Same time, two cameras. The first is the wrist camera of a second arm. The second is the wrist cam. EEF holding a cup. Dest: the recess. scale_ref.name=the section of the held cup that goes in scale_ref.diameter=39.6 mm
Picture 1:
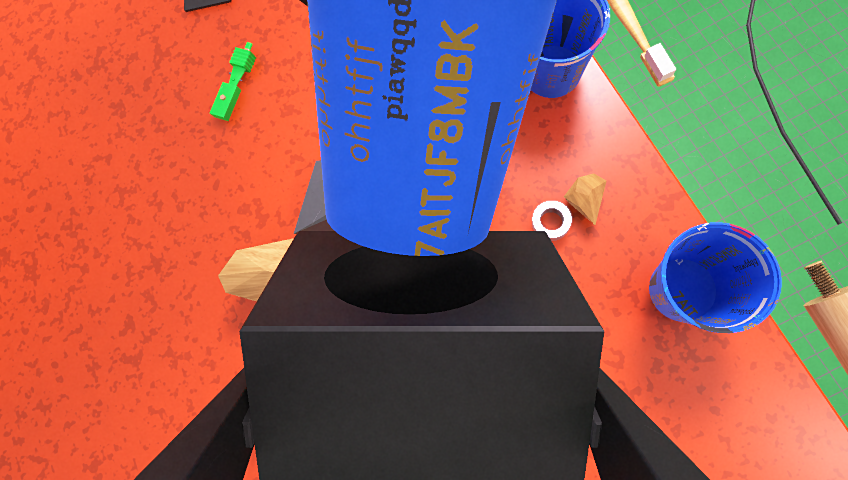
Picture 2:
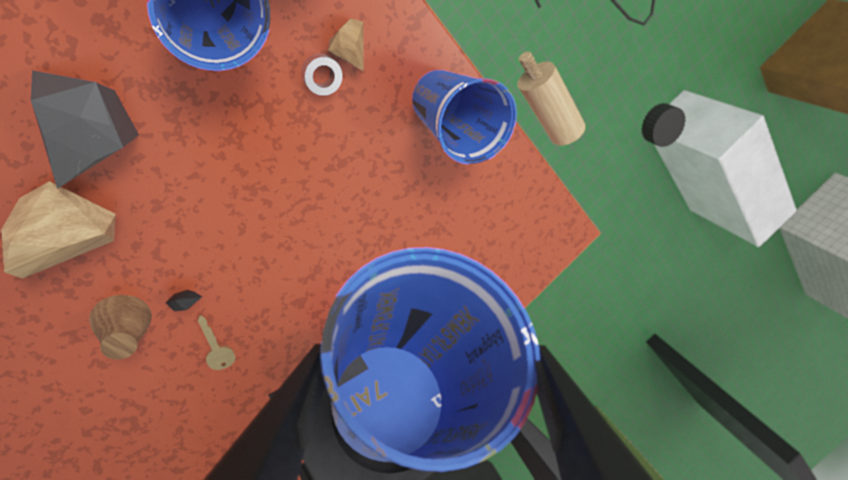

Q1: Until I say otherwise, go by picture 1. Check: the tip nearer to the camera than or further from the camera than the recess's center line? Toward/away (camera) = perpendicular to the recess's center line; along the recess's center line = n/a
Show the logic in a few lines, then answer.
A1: Tip at (408, 217), recess at (411, 271)
Gap along the axis ≈ 13.8 mm
Pushed straight in, it lands at (408, 269)
Its miss has a component of 2.3 px further from the camera
Scale that way ≈ 1.68 px/mm
Offset = 2.3 / 1.68 = 1.4 mm
So: Further
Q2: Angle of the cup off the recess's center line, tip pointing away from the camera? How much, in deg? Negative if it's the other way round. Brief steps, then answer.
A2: If it were straight, the cup would be seen about 71° from end-on
It's seen about 67° from end-on
Its rear end leans 71 - 67 = 4° nearer to the camera, so its tip points further from the camera
So: 4
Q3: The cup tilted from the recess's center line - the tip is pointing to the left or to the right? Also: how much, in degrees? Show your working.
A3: Tip at (408, 217)
30 mm back along its center line: (420, 93)
If it were straight, that would be at (407, 91)
The difference has a component of 13.6 px to the right
At about 4.49 px/mm, that's 13.6 / 4.49 = 3.0 mm
Its rear end leans asin(3.0 / 30) = 6° that way, so its tip points to the left
So: 6 degrees left
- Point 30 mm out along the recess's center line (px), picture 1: (410, 153)
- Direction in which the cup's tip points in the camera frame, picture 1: [-0.10, 0.90, 0.42]
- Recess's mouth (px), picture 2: (390, 410)
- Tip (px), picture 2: (388, 400)
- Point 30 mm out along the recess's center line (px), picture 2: (395, 393)
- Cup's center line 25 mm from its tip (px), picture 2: (402, 384)
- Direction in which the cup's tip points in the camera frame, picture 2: [-0.23, 0.46, 0.86]
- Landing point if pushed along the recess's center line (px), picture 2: (386, 408)
